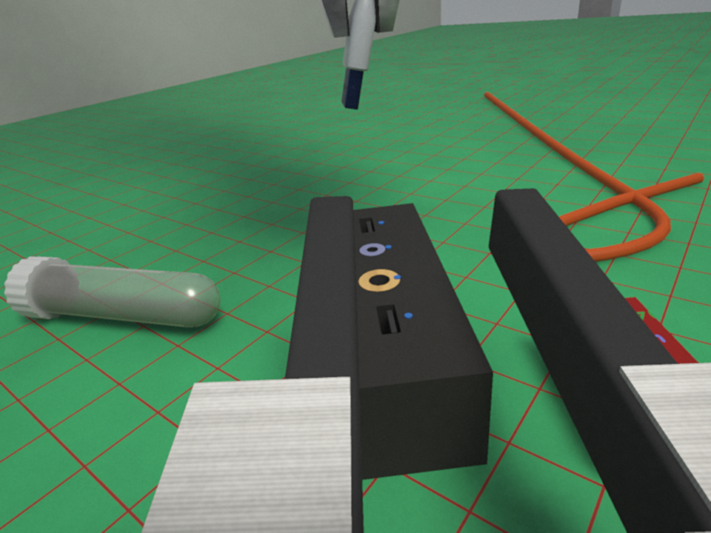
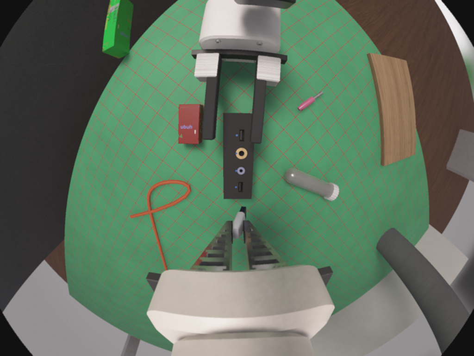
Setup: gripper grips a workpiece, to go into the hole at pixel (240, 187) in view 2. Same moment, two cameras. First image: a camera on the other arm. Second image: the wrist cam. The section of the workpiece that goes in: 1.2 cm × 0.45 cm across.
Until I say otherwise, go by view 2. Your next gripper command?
Swing the workpiece's back end 15° right, pivoting on its tip. Roll it 3° clockwise, as seen from its back end. Shift the workpiece 0.001 m left and 0.008 m towards the camera. Then slide it straight in.
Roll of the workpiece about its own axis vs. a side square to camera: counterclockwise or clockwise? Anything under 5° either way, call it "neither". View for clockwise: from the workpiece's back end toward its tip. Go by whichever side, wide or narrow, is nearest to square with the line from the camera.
Counterclockwise
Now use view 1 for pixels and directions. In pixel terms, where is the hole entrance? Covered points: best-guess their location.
(366, 225)
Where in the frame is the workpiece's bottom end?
(349, 106)
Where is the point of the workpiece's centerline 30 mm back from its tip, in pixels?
(363, 5)
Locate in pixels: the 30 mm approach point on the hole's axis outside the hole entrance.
(359, 142)
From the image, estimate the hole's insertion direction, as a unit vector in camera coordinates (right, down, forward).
[0.09, 0.86, 0.50]
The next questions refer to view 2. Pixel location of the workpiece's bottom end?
(243, 211)
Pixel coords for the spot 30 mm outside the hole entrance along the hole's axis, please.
(241, 199)
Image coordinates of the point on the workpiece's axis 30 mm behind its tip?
(236, 231)
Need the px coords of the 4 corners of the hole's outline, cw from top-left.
(238, 181), (243, 182), (242, 192), (238, 192)
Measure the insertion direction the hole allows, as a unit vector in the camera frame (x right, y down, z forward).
[-0.01, -0.34, 0.94]
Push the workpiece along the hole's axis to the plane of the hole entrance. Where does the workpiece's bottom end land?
(242, 193)
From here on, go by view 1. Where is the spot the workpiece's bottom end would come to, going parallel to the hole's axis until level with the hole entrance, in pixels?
(359, 216)
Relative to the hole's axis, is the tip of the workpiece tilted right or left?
Left
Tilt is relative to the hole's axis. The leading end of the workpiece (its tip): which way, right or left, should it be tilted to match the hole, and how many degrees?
Right, 14°
